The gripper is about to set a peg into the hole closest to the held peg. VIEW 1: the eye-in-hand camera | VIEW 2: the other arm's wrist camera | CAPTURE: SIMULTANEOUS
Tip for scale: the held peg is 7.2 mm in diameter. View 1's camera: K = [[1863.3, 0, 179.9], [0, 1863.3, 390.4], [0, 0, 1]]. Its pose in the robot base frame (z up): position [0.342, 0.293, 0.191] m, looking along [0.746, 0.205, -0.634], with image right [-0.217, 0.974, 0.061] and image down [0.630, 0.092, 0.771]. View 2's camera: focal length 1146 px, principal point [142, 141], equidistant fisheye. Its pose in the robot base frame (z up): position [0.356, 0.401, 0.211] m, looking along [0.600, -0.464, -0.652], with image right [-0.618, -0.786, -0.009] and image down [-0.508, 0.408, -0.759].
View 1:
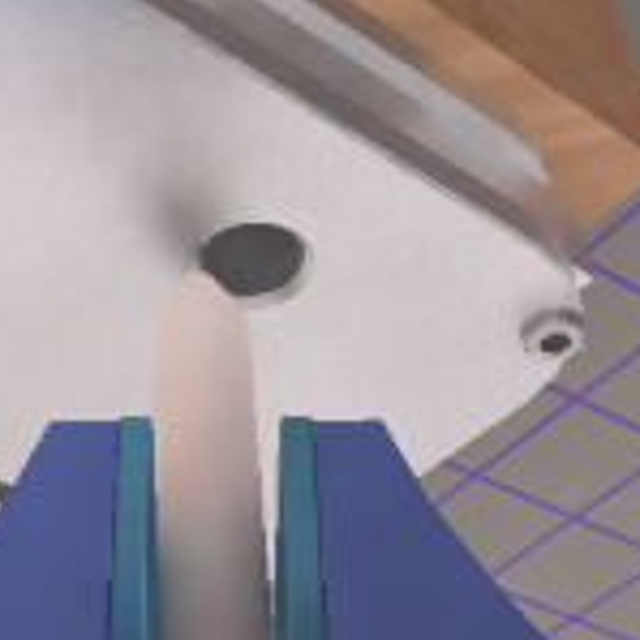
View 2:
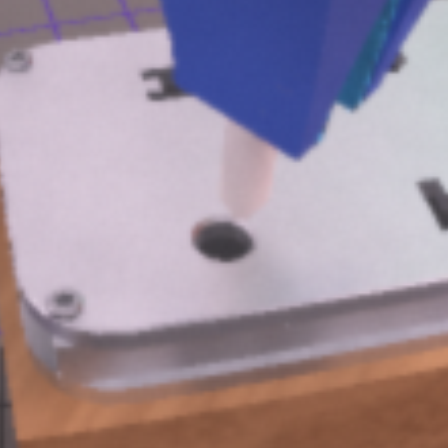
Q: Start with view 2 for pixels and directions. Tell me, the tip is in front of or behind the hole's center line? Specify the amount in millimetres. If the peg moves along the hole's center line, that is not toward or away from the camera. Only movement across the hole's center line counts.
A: Behind, 4 mm

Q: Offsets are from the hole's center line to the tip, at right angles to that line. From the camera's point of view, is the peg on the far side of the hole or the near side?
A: The far side

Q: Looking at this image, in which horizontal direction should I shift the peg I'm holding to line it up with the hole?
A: To the left.

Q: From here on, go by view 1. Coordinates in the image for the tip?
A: [196, 285]

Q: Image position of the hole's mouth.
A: [252, 267]

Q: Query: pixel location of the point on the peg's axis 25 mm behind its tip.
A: [211, 566]

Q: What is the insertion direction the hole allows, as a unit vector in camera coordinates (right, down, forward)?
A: [-0.06, -0.77, 0.63]

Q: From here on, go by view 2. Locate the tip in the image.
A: [240, 214]

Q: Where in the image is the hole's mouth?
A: [224, 237]

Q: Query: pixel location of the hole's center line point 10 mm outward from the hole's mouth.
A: [227, 184]

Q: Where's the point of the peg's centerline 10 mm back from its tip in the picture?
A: [248, 160]

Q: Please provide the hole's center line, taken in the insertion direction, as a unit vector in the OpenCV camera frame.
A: [0.01, 0.76, 0.65]

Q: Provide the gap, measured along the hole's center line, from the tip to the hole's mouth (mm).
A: 1 mm

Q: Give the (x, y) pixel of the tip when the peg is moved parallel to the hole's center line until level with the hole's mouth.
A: [240, 220]

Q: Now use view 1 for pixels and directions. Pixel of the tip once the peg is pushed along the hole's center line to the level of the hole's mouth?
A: [195, 272]
